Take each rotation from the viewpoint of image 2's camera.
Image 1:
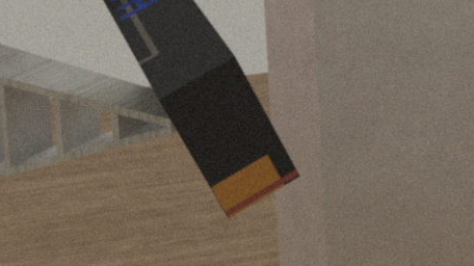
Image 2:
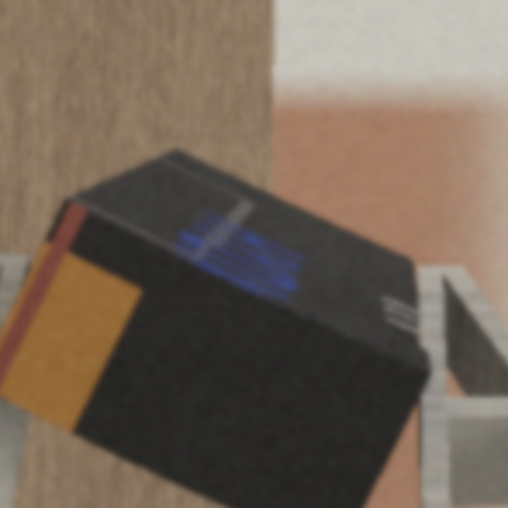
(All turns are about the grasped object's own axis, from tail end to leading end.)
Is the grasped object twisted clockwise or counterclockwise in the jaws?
clockwise
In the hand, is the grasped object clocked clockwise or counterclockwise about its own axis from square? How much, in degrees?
clockwise, 25 deg
